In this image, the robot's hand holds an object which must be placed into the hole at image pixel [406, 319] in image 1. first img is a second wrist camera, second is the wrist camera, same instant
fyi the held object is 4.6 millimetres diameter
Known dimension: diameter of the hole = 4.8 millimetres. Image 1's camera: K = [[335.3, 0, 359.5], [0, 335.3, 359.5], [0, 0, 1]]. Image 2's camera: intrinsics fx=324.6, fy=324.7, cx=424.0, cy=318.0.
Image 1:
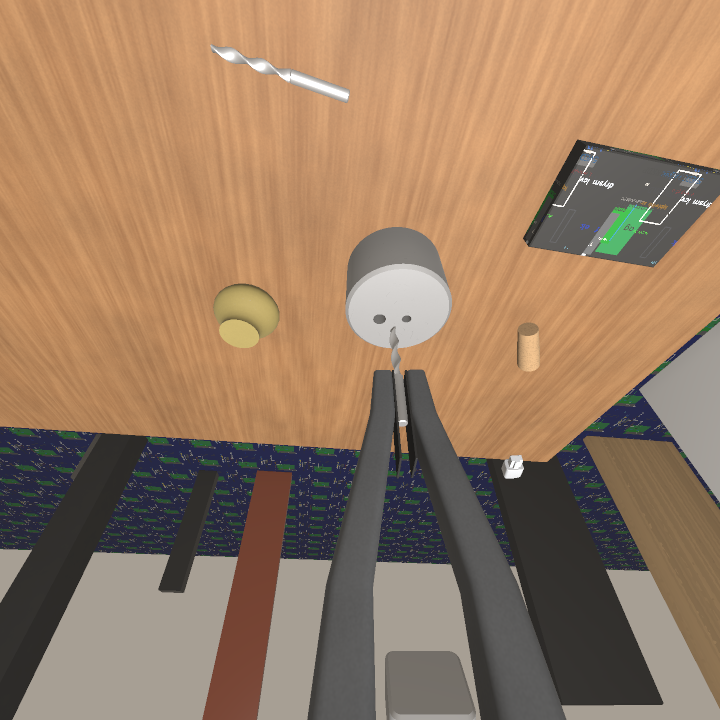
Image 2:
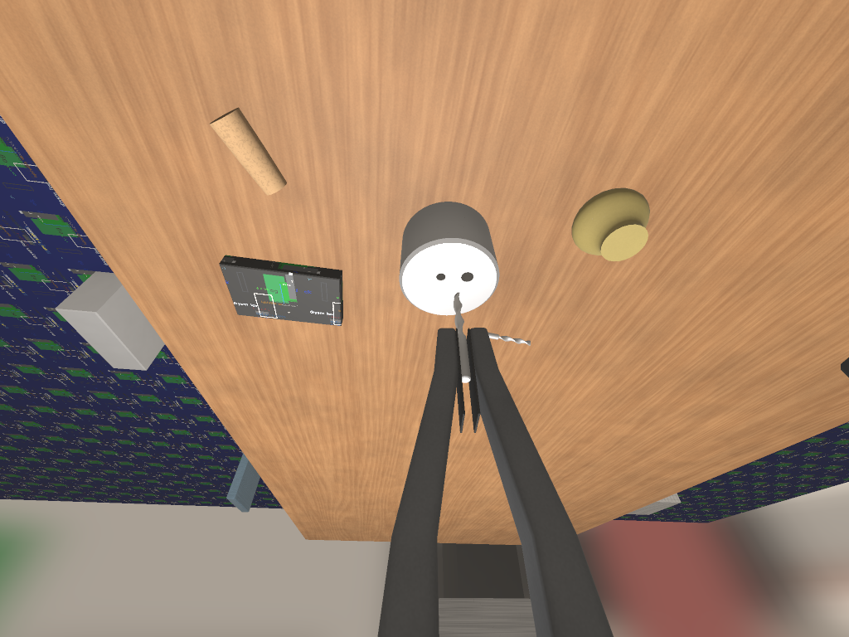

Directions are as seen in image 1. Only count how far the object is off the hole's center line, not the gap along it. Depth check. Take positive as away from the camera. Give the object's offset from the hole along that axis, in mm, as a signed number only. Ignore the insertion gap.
-4

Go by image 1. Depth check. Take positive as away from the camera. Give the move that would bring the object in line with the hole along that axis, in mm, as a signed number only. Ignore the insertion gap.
+4

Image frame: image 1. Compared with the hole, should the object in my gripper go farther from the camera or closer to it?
It should go farther from the camera.

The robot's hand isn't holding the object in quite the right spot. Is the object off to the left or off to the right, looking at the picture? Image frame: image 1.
It's off to the left.

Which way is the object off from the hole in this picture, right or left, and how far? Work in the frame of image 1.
Left, 7 mm

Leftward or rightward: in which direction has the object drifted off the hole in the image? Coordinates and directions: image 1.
Leftward

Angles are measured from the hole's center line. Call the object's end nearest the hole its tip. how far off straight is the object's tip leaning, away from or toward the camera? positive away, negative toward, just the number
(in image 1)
-3°
